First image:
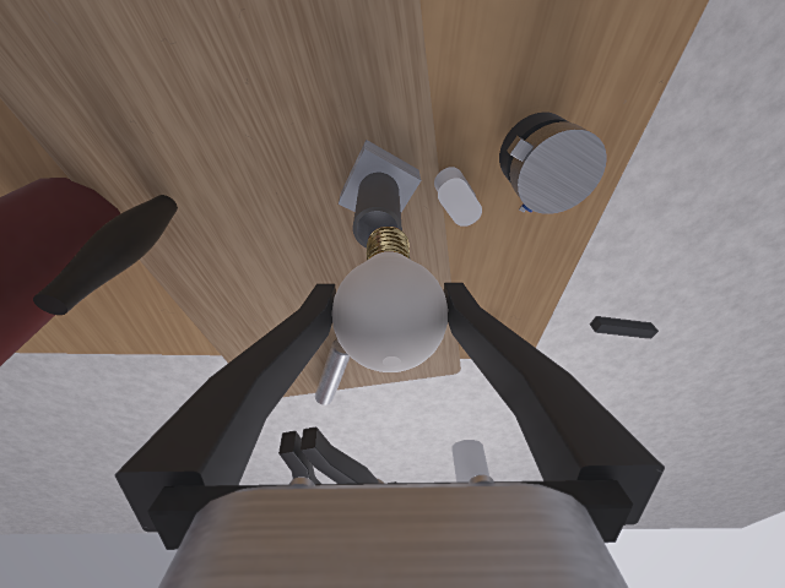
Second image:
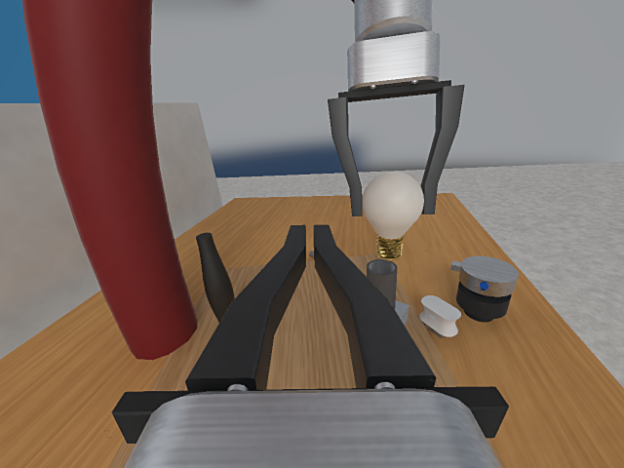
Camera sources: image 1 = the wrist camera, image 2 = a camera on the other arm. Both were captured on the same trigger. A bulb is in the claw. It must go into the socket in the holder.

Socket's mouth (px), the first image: (377, 229)
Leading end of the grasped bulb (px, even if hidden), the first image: (387, 243)
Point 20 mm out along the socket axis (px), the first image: (376, 246)
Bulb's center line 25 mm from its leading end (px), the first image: (388, 269)
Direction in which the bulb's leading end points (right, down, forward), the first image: [-0.03, -0.70, 0.72]
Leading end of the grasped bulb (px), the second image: (388, 254)
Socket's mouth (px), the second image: (381, 266)
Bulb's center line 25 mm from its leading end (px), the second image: (389, 233)
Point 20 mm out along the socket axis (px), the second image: (382, 250)
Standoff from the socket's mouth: 15.8 mm
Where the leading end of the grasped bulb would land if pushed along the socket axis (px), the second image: (388, 267)
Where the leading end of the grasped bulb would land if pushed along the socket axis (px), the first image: (387, 230)
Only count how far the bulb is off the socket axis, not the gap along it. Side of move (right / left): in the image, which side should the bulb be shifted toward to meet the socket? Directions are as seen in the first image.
Left
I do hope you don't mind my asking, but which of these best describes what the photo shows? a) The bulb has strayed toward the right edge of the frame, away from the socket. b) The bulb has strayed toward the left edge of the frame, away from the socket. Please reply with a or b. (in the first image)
a
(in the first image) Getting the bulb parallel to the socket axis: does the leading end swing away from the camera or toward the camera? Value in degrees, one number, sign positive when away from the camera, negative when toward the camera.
4
